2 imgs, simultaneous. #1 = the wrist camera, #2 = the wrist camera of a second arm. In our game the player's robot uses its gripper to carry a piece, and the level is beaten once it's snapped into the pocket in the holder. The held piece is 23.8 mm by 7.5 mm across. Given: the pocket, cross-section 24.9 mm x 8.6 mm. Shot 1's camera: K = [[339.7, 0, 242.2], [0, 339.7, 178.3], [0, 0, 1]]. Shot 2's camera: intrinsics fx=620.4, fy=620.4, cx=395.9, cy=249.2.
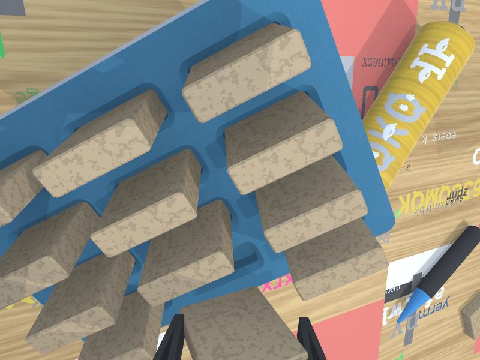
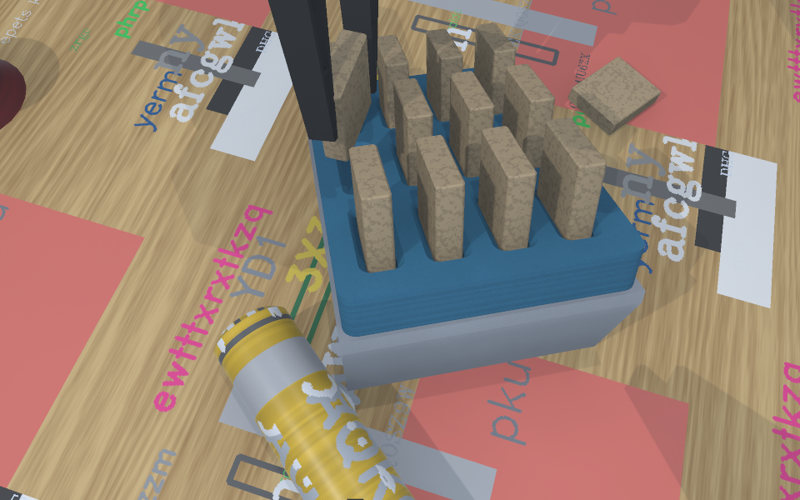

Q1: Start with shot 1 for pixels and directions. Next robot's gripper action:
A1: Tilt the piece's rear end 20° left and 8° away from the camera, pivoting on its leading end. Twist it 27° counterclockwise, as seen from its rear end. Shift the piece 1.7 mm towards the camera. Then guide it straight in.
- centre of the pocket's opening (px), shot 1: (219, 269)
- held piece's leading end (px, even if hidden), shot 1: (219, 305)
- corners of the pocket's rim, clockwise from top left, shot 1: (179, 275), (248, 245), (260, 263), (193, 292)
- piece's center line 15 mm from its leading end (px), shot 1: (240, 342)
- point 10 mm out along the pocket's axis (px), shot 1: (220, 292)
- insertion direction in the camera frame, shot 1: [-0.07, -0.45, 0.89]
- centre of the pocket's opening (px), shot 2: (357, 166)
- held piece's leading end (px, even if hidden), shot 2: (348, 128)
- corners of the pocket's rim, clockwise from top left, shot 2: (339, 148), (365, 144), (377, 187), (349, 191)
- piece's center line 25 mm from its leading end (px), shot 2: (341, 69)
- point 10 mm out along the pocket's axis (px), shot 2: (354, 139)
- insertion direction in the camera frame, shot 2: [0.04, 0.75, 0.66]
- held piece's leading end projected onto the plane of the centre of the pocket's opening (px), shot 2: (352, 166)
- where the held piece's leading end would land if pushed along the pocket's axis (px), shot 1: (219, 273)
